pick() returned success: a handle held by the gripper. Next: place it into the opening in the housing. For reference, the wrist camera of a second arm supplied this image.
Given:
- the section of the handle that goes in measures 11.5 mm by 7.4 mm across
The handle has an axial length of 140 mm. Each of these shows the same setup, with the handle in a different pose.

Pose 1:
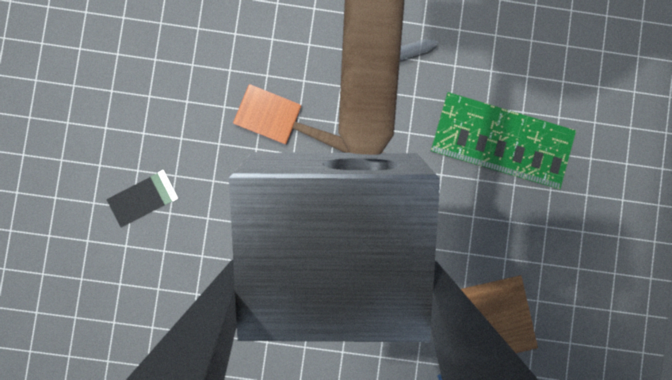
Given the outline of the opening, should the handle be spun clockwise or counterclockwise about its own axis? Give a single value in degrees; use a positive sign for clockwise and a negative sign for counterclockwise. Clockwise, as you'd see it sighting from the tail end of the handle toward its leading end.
0
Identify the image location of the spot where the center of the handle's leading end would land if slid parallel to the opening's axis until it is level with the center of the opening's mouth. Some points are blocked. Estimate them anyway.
(364, 166)
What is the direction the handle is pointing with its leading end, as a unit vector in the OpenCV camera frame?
[-0.05, 0.96, 0.26]
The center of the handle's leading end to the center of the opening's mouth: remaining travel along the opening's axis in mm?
2.9 mm

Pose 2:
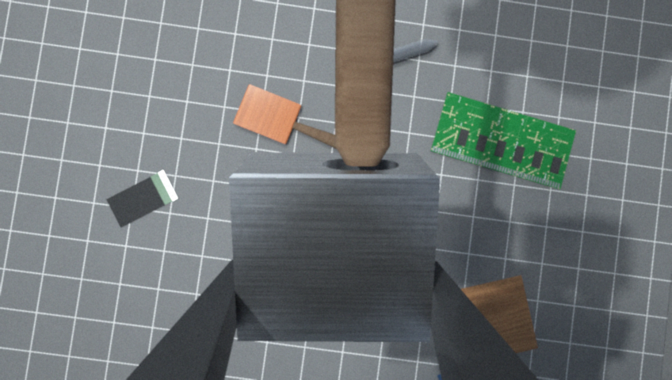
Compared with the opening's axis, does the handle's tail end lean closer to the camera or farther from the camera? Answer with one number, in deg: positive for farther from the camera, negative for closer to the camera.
0
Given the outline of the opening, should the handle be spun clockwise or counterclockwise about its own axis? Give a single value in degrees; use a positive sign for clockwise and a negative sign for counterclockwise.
0
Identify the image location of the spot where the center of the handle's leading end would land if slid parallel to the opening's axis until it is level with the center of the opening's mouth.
(361, 166)
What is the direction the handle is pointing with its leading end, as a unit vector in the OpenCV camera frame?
[-0.01, 0.97, 0.26]
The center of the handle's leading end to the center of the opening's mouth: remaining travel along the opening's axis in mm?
0.4 mm

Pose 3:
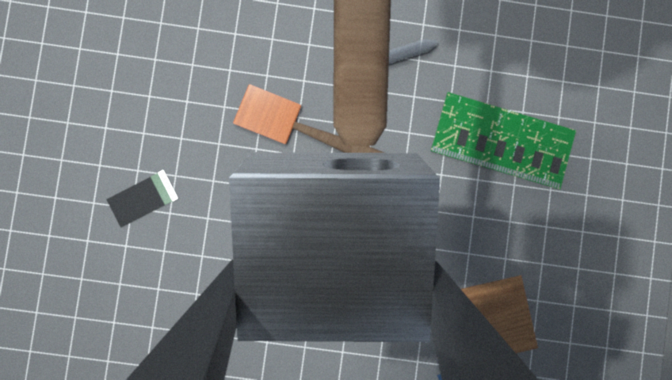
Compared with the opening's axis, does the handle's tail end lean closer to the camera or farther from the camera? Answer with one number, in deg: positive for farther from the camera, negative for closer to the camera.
0
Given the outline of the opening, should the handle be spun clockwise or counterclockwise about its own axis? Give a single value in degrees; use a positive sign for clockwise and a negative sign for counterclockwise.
-4
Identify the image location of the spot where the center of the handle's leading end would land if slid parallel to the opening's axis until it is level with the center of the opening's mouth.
(359, 161)
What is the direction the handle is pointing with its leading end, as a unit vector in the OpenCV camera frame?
[-0.01, 0.97, 0.26]
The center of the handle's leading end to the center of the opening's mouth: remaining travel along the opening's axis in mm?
3.9 mm

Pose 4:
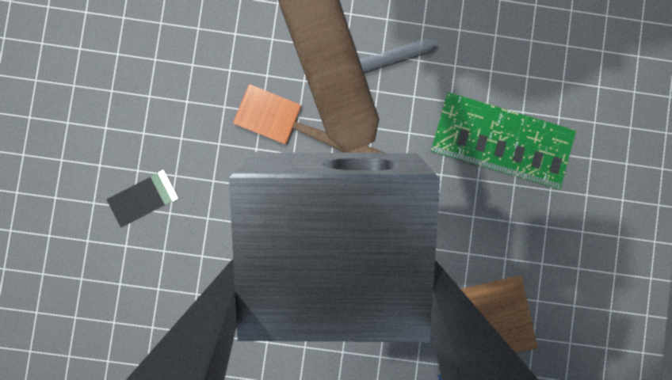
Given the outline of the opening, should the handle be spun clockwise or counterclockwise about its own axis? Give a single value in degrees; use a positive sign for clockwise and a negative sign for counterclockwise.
-2
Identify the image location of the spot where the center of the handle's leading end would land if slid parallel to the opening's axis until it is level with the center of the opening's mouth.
(359, 164)
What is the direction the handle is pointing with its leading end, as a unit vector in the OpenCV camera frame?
[0.34, 0.91, 0.23]
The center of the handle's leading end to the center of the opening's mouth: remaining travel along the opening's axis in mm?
4.0 mm

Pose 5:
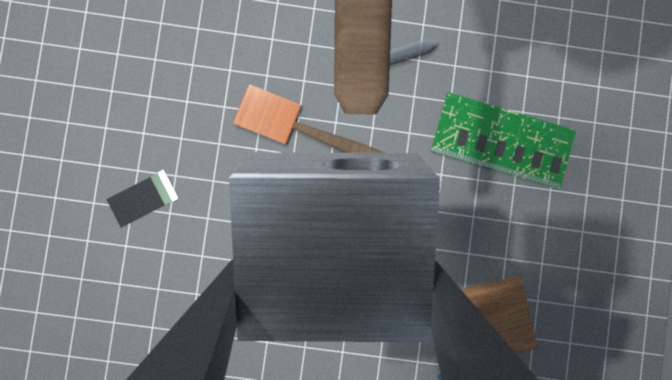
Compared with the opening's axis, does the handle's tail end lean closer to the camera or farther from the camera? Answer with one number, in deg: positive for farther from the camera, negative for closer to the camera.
0
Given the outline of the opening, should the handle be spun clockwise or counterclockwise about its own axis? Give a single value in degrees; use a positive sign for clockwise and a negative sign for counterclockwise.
0
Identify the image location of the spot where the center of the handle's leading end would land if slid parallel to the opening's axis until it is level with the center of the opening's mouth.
(359, 162)
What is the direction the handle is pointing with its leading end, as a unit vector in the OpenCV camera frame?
[-0.01, 0.97, 0.26]
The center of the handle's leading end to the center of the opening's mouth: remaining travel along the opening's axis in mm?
10.6 mm

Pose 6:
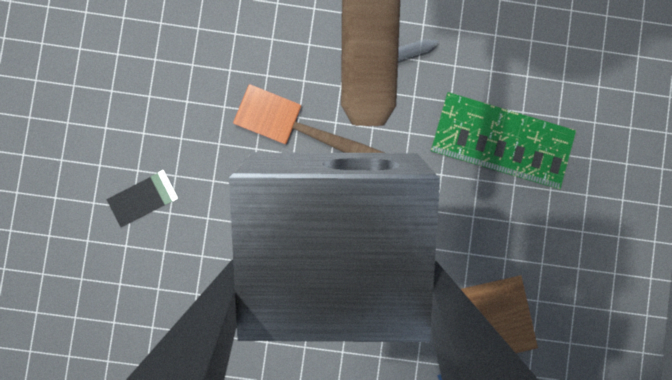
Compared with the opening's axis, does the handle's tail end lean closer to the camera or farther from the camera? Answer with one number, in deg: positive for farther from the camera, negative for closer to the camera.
0
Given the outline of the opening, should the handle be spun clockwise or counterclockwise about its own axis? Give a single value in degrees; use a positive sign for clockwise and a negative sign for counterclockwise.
0
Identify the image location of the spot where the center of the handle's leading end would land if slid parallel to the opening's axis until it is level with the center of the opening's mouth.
(367, 164)
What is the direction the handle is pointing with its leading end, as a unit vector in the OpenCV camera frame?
[-0.01, 0.97, 0.26]
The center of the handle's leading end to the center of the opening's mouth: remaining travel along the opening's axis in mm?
8.5 mm
